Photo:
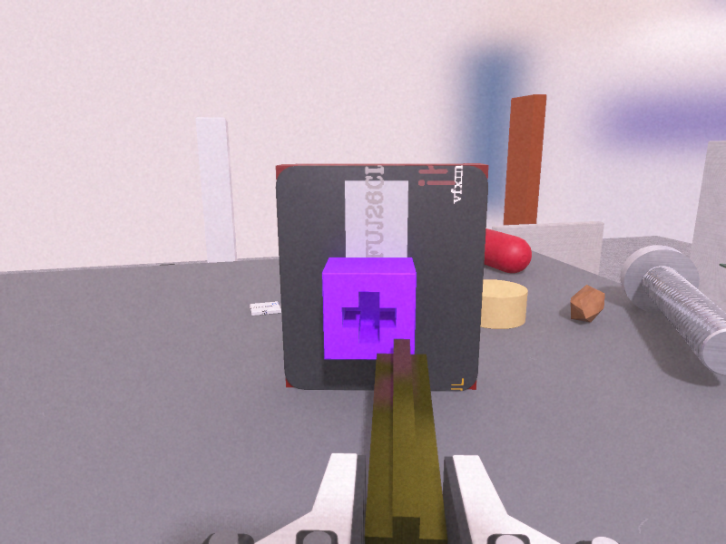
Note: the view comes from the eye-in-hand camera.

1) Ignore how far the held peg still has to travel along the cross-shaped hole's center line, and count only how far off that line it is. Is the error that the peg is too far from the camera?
Yes

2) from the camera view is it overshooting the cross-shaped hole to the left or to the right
to the right

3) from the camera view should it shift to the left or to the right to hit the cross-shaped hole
to the left

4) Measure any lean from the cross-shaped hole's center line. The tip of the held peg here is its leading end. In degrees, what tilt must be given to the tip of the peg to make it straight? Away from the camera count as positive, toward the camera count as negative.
+6°

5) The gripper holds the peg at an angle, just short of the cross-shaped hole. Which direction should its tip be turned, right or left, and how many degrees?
Left, 2 degrees
